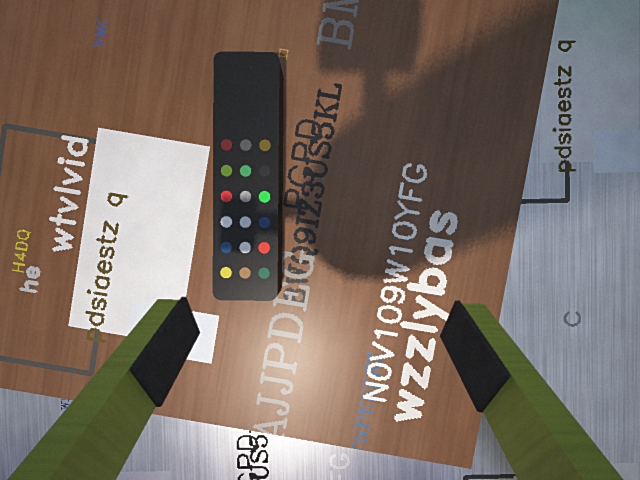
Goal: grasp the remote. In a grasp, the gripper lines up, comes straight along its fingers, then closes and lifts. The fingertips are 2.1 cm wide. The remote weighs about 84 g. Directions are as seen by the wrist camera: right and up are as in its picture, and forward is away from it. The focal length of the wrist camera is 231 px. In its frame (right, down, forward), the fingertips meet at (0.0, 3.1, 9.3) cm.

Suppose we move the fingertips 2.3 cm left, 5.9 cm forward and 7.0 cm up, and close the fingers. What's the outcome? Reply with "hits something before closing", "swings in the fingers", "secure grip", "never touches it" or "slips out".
secure grip

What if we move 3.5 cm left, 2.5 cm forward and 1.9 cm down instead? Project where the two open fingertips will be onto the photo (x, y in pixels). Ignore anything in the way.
(153, 335) and (351, 338)

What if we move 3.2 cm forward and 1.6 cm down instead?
(226, 324) and (413, 327)
